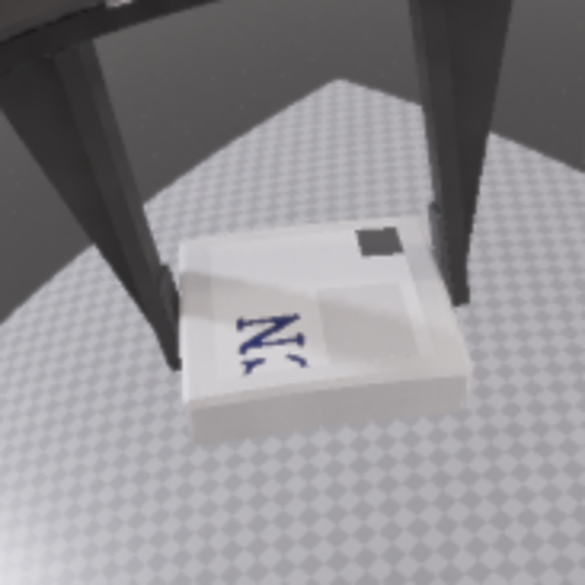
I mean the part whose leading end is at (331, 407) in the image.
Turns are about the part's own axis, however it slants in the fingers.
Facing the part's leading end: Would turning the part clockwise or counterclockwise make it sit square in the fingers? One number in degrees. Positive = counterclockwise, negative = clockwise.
9
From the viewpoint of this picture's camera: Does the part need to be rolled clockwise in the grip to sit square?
no
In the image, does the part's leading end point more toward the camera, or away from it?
toward
